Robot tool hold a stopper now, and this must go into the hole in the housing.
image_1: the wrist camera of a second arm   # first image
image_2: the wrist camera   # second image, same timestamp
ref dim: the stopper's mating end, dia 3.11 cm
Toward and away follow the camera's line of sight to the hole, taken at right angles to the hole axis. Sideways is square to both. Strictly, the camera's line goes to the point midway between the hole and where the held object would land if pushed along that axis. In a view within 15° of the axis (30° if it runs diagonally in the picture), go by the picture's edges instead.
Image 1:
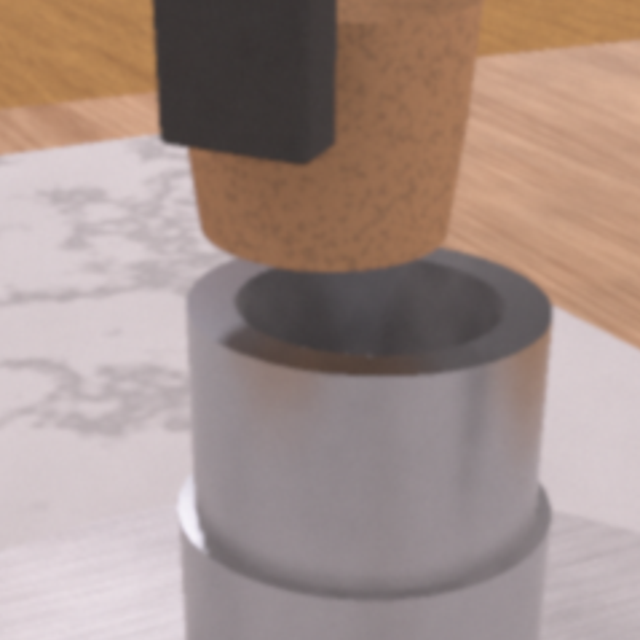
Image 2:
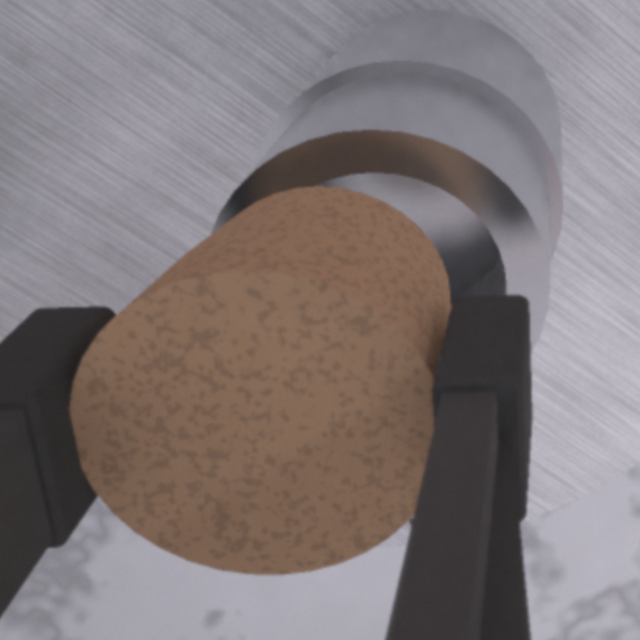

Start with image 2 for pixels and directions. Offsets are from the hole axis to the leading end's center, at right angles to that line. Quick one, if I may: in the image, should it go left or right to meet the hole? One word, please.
right

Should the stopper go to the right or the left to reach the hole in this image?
The right

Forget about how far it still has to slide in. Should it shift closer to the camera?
No

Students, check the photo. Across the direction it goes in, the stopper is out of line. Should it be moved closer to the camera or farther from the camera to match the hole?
Farther
